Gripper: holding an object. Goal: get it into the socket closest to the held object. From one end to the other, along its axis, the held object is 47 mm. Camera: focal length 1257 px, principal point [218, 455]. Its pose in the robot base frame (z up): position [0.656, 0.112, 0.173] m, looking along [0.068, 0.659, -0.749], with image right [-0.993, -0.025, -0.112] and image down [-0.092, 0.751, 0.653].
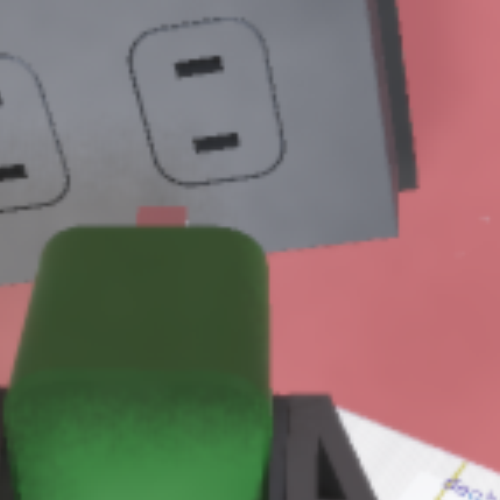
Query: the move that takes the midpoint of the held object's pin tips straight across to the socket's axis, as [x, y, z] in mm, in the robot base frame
[-1.1, -2.3, 0.0]
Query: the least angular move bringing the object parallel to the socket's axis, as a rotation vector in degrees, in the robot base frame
[-2, 5, 0]
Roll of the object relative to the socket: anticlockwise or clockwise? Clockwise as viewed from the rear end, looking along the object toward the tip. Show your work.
Across its tip, its midline runs from [140, 252] to [188, 253]
Matched to the socket, that would run from [141, 257] to [187, 249]
So it's rolled about 12° clockwise
Answer: Clockwise
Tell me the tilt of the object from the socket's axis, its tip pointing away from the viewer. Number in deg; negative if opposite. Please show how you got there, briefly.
Tip at [164, 253]
30 mm back along its center line: [150, 388]
If it were straight, that would be at [126, 392]
The difference has a component of 9.4 px toward the viewer
At about 6.76 px/mm, that's 9.4 / 6.76 = 1.4 mm
Its rear end leans asin(1.4 / 30) = 3° that way, so its tip points away from the viewer
Answer: 3
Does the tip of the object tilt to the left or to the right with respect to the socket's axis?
Left
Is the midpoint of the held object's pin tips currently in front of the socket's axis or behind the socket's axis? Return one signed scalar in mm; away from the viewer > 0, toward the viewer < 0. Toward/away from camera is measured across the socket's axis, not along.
2.5
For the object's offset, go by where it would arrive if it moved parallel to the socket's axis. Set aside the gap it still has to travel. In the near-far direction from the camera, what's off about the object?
It's too far from the camera.
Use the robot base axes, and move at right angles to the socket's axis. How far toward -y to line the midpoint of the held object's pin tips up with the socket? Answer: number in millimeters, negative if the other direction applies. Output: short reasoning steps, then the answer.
Move to the right ≈ 0.5 mm, along [-0.97, 0.22, 0.00]
Move away from the viewer ≈ -2.5 mm, along [0.22, 0.97, 0.00]
y: 0.5 × 0.22 + -2.5 × 0.97 = -2.3 mm
Answer: 2.3
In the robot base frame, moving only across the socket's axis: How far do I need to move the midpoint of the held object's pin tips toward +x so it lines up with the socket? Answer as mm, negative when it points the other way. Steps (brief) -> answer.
Move to the right ≈ 0.5 mm, along [-0.97, 0.22, 0.00]
Move away from the viewer ≈ -2.5 mm, along [0.22, 0.97, 0.00]
x: 0.5 × -0.97 + -2.5 × 0.22 = -1.0 mm
Answer: -1.0
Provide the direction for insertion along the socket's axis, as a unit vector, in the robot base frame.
[0.00, 0.00, -1.00]
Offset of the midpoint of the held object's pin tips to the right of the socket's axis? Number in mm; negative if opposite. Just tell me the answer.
-0.5
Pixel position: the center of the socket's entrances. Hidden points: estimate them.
[207, 105]
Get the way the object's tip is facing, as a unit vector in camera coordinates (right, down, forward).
[0.02, -0.64, 0.77]
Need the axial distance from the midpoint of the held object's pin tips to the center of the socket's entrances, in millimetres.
39.2
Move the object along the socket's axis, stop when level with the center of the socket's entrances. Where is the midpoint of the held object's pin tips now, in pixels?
[200, 119]
